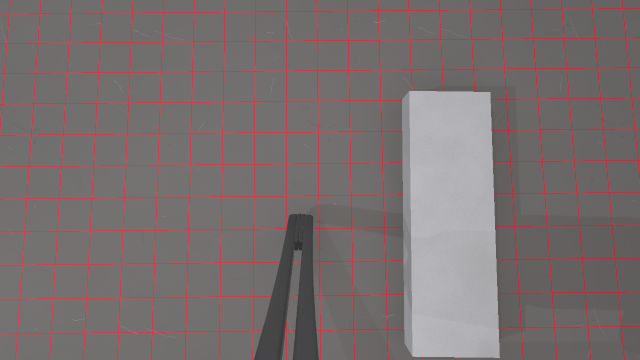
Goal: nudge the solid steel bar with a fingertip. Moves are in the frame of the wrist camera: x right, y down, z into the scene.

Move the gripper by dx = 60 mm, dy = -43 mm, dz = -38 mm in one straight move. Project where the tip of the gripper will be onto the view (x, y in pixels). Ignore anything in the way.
[446, 124]

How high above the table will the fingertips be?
46 mm

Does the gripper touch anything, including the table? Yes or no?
No
